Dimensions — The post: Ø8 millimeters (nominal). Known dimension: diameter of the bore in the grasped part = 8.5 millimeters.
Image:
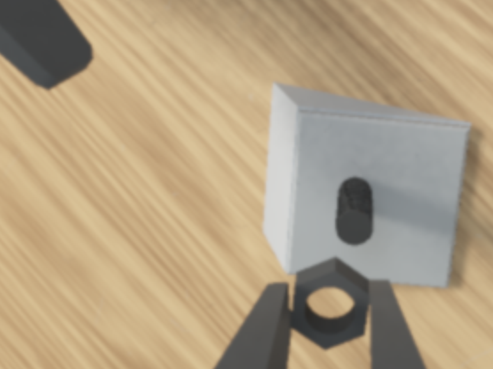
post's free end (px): (354, 228)
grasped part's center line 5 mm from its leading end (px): (330, 306)
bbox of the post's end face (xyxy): [335, 210, 373, 245]
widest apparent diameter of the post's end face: 38 px
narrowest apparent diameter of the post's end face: 35 px
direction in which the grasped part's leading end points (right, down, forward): [-0.01, -0.31, 0.95]
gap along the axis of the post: 29.6 mm
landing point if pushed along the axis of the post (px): (335, 235)
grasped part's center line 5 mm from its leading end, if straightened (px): (330, 306)
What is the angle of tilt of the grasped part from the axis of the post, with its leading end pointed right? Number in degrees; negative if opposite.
0
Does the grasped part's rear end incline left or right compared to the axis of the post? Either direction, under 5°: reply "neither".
neither
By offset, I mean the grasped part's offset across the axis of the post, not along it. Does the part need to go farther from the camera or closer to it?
Closer to the camera, by 1.9 mm.
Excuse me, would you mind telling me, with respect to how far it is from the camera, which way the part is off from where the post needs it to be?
Too far from the camera
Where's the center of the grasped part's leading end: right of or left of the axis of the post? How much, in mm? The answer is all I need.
left, 3.7 mm
